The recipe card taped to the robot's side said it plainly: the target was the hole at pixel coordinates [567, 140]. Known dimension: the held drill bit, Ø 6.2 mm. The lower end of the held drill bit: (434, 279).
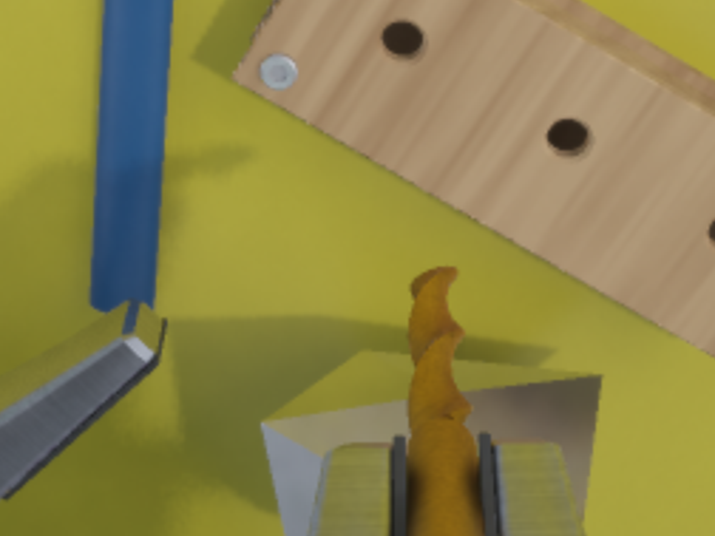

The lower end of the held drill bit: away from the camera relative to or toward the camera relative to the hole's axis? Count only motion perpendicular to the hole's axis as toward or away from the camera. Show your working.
Leading end at (434, 279), hole at (567, 140)
Gap along the axis ≈ 42.7 mm
Pushed straight in, it lands at (443, 123)
Its miss has a component of 21.1 px toward the camera
Scale that way ≈ 6.15 px/mm
Offset = 21.1 / 6.15 = 3.4 mm
Answer: toward
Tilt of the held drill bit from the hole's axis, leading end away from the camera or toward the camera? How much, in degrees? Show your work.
Leading end at (434, 279)
30 mm back along its center line: (440, 413)
If it were straight, that would be at (423, 453)
The difference has a component of 38.0 px toward the camera
At about 9.15 px/mm, that's 38.0 / 9.15 = 4.2 mm
Its tail end leans asin(4.2 / 30) = 8° that way, so its leading end points away from the camera
Answer: away, 8 degrees
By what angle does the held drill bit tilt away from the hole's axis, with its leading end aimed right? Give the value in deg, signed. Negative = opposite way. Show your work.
Leading end at (434, 279)
30 mm back along its center line: (440, 413)
If it were straight, that would be at (423, 453)
The difference has a component of 19.0 px right
At about 10.58 px/mm, that's 19.0 / 10.58 = 1.8 mm
Its tail end leans asin(1.8 / 30) = 3° that way, so its leading end points left
Answer: -3
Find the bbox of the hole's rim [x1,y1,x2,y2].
[546, 120, 589, 160]
